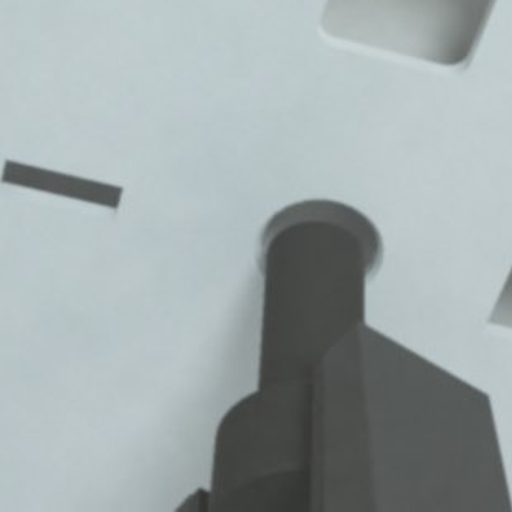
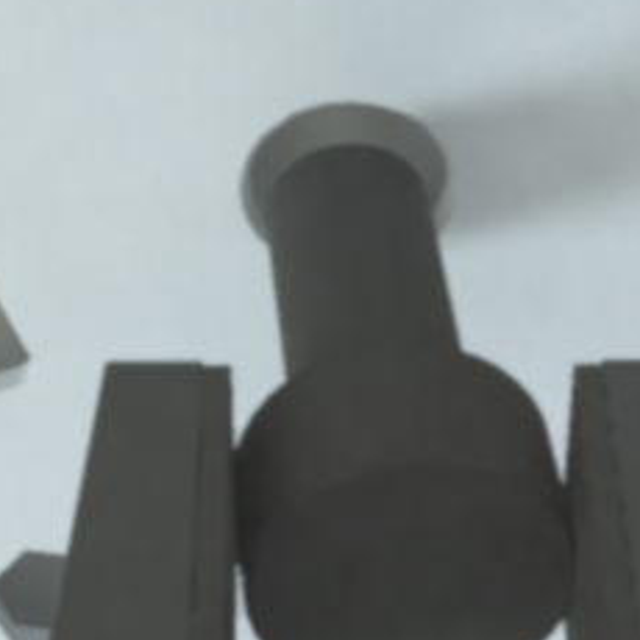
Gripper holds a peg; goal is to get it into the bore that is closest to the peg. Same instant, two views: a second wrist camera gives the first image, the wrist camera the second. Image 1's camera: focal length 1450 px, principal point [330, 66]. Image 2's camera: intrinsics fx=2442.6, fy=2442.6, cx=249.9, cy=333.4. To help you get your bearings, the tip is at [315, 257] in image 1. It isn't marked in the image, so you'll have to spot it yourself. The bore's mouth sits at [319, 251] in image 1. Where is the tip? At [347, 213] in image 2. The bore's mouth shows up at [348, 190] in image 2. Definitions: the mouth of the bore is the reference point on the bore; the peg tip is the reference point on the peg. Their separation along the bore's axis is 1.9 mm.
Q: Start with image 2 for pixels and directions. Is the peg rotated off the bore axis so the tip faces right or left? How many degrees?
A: left, 5°
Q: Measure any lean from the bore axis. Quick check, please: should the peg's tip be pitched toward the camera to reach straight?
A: Yes
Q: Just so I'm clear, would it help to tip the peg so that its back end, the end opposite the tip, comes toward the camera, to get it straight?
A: No
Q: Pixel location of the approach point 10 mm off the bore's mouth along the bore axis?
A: [351, 275]
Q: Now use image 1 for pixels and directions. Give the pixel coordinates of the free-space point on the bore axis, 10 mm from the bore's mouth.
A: [318, 303]
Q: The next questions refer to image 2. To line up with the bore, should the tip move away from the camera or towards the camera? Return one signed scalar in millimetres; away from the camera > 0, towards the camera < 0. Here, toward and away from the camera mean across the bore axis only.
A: -0.7
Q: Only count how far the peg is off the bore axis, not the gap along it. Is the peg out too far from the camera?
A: Yes
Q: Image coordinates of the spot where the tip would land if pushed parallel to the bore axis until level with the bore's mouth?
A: [346, 197]
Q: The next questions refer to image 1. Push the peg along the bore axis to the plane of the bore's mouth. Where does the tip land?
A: [315, 248]
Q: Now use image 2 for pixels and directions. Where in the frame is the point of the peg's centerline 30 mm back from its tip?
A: [394, 481]
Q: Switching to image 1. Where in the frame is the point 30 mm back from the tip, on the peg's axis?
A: [310, 454]
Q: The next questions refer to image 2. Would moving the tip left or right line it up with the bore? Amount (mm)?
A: right, 0.2 mm
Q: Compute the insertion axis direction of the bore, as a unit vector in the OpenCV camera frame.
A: [0.02, -0.64, 0.77]
